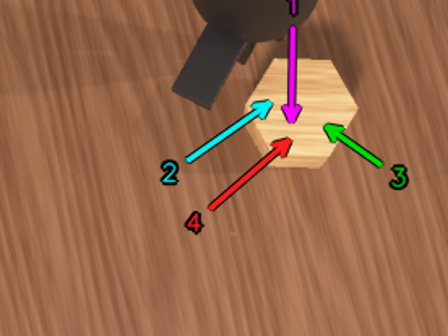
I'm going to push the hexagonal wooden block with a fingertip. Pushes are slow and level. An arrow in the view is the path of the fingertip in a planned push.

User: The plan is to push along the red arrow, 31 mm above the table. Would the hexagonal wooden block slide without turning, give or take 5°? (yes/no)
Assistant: no
